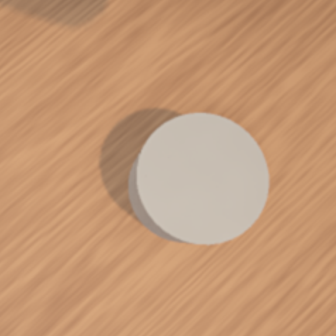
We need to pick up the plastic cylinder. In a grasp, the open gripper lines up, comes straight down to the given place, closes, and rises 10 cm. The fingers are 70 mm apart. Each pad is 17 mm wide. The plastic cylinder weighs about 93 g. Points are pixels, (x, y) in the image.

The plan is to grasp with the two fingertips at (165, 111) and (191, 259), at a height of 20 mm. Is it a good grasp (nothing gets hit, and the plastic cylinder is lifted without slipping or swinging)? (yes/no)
yes
